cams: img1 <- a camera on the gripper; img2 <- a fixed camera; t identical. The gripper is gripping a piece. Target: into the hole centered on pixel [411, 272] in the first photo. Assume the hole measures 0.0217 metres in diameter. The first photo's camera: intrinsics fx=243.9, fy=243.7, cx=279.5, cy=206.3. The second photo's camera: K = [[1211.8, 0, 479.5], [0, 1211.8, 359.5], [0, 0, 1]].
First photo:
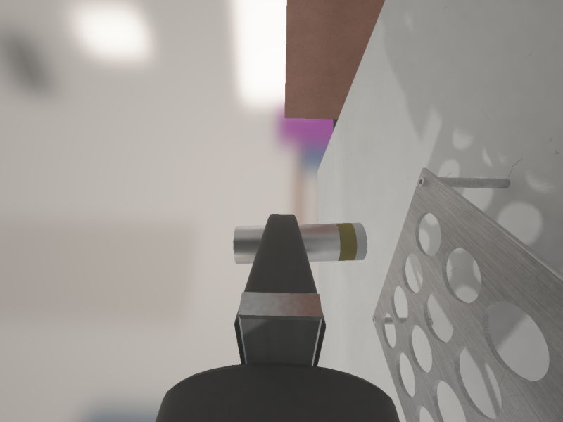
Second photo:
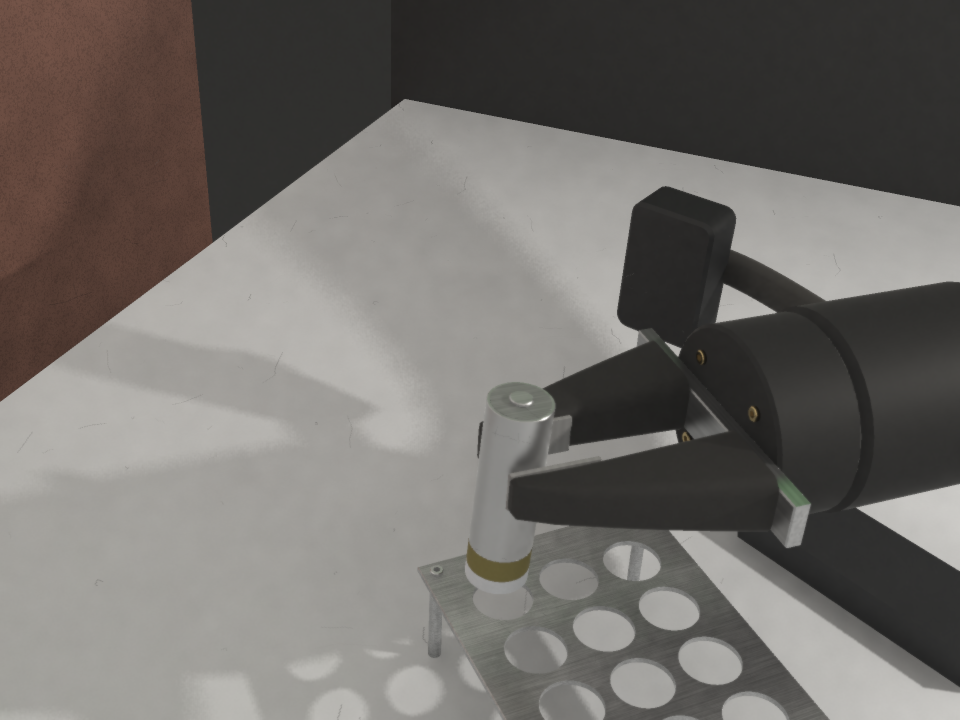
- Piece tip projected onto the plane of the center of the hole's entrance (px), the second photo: (492, 632)

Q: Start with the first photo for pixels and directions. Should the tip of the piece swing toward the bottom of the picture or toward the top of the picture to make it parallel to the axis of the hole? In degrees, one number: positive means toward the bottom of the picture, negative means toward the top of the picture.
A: 3

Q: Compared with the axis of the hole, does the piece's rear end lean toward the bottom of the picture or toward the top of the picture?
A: Down
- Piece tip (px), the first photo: (360, 241)
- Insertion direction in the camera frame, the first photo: [1.00, 0.02, -0.01]
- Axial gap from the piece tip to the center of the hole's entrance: 27.6 mm
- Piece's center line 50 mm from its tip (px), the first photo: (272, 243)
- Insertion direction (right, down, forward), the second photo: [-0.04, 0.84, 0.54]
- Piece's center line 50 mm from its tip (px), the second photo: (513, 453)
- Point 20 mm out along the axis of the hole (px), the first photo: (375, 271)
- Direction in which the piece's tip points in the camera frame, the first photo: [1.00, -0.03, 0.02]

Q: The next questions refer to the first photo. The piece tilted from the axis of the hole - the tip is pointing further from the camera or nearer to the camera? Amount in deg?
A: Further, 1 degree
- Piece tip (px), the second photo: (496, 572)
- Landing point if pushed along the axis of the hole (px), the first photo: (409, 242)
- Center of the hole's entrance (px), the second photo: (535, 649)
